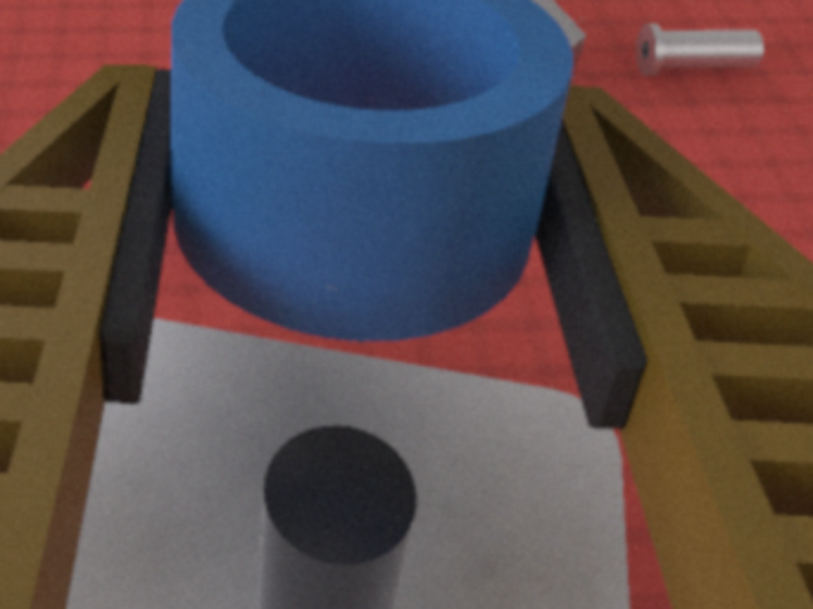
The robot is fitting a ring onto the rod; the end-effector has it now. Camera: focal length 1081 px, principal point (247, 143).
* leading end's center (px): (349, 218)
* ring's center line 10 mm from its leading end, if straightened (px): (360, 122)
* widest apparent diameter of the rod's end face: 155 px
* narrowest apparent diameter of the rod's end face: 137 px
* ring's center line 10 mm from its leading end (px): (361, 111)
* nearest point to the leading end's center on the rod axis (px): (369, 277)
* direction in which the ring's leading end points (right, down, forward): [-0.03, 0.83, 0.56]
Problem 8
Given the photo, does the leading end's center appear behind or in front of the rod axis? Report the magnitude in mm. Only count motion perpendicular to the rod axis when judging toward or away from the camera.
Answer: 5.8 mm behind
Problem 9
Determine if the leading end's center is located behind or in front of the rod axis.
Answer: behind
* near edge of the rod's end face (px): (331, 563)
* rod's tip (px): (340, 491)
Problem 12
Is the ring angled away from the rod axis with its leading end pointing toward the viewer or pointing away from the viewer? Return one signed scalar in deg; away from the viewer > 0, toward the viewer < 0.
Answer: -8
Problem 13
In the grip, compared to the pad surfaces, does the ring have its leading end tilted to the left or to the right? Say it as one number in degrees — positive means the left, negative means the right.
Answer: 0
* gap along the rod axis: 30.3 mm
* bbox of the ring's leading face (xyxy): [173, 122, 528, 344]
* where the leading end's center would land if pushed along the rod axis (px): (325, 434)
